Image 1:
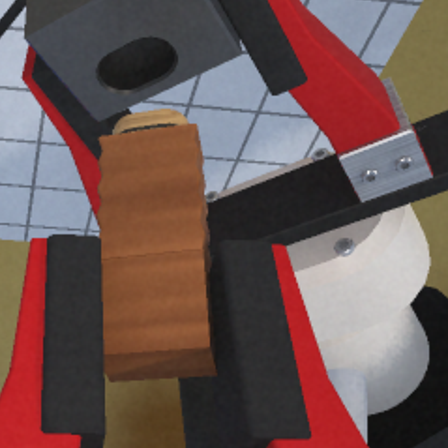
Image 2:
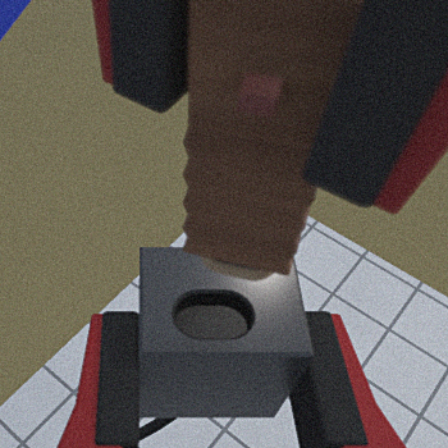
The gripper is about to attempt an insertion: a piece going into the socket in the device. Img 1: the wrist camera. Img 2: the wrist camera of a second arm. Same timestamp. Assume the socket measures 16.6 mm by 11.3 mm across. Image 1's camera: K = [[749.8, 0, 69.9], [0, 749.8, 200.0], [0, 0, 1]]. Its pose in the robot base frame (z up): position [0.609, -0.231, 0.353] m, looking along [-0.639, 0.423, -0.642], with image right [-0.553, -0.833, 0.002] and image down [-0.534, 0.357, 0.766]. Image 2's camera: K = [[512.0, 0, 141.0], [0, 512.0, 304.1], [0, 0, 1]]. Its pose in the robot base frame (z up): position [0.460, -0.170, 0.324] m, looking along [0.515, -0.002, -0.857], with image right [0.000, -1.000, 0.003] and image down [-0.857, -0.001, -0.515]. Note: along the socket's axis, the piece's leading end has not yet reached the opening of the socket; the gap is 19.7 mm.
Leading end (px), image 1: (151, 126)
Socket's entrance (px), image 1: (136, 66)
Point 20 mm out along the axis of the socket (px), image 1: (141, 133)
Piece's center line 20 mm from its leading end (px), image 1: (153, 210)
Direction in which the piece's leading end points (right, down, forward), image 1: [0.05, -0.80, 0.60]
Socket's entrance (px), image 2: (213, 313)
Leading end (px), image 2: (238, 257)
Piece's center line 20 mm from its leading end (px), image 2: (252, 179)
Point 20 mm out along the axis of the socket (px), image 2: (226, 257)
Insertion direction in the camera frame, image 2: [0.00, 0.53, 0.85]
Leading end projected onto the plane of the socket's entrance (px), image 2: (223, 312)
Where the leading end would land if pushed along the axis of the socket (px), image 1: (145, 61)

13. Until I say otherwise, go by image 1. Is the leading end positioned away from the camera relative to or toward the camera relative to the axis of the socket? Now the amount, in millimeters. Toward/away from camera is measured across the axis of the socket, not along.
Toward, 1.2 mm

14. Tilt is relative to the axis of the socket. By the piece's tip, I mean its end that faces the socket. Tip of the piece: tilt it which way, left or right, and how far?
3° to the left

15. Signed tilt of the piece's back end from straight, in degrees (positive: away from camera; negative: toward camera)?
+3°

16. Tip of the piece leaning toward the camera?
Yes

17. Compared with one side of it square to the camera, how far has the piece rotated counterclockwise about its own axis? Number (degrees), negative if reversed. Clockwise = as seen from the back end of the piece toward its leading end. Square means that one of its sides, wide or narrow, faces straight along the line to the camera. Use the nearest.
9

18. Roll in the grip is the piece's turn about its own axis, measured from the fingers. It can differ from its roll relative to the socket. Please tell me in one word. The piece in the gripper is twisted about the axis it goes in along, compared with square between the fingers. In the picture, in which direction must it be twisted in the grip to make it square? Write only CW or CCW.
CW

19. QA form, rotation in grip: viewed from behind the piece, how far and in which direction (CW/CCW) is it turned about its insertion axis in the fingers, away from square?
17° CCW

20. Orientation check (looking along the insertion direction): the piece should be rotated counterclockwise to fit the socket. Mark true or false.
True

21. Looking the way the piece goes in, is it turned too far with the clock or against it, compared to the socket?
With it

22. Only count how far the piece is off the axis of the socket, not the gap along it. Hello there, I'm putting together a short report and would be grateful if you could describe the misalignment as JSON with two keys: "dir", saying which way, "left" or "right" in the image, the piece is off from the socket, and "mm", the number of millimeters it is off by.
{"dir": "right", "mm": 1.9}
